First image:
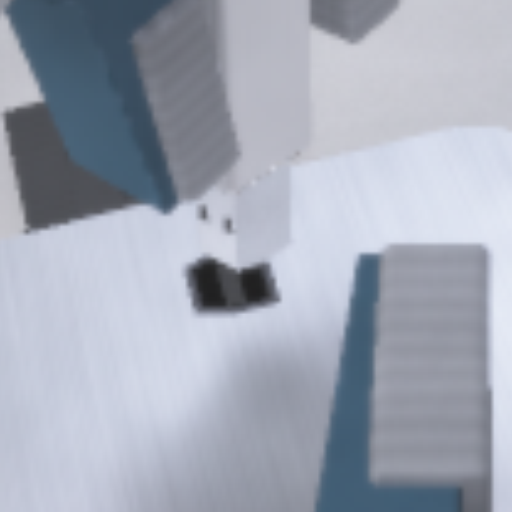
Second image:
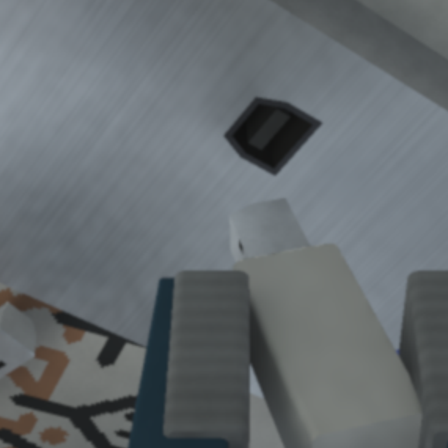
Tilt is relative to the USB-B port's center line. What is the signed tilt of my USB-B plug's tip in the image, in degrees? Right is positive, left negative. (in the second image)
-12°

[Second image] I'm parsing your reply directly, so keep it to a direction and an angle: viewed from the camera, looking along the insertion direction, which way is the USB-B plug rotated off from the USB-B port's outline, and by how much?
counterclockwise 36°

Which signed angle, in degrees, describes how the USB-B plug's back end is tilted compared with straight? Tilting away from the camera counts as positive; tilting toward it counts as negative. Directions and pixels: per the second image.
-2°

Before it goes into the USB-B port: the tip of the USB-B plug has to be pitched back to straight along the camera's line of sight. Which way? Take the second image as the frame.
Toward the lens

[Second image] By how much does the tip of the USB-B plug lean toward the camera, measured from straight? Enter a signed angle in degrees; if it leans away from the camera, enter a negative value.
-2°

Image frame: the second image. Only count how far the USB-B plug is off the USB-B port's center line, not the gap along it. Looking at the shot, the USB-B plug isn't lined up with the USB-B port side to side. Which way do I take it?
Right

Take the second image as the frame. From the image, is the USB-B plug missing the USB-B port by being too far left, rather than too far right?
Yes

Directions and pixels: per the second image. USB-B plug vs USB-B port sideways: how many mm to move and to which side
3.1 mm, right

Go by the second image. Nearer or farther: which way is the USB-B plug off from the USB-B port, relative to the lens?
Farther

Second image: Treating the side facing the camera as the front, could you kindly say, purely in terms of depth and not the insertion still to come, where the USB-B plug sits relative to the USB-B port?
Behind it
